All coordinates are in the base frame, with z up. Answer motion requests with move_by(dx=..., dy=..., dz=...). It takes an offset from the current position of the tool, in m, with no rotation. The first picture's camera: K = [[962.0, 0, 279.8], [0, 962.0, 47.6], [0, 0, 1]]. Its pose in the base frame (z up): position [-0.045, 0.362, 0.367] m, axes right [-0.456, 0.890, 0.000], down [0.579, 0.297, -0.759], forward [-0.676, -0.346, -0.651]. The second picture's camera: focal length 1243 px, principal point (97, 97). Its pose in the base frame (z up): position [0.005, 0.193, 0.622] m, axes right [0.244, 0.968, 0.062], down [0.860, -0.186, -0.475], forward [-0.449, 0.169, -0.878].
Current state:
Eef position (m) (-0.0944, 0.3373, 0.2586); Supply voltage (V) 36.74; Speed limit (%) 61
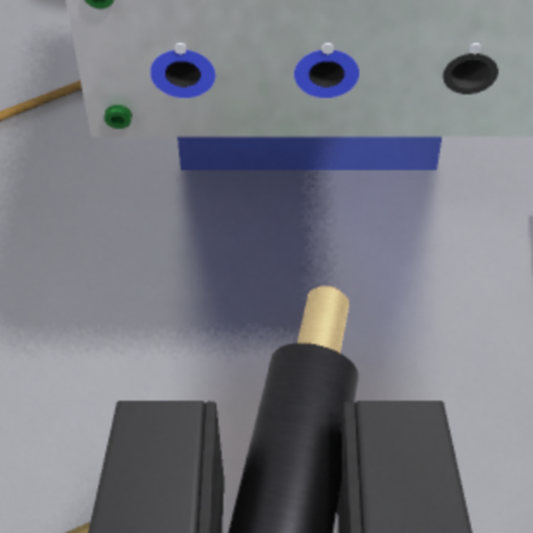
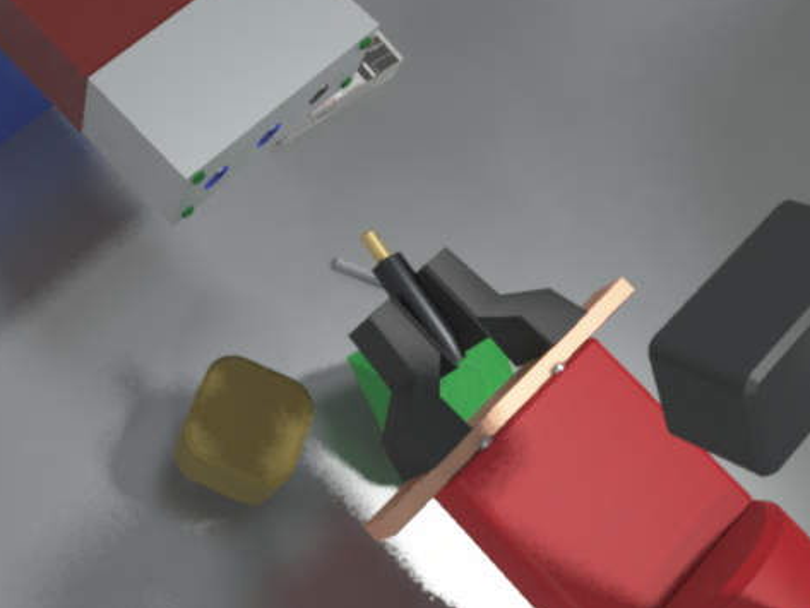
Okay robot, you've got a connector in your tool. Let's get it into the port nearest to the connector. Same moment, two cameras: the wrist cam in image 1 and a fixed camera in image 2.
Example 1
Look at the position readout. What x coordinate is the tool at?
-0.0944
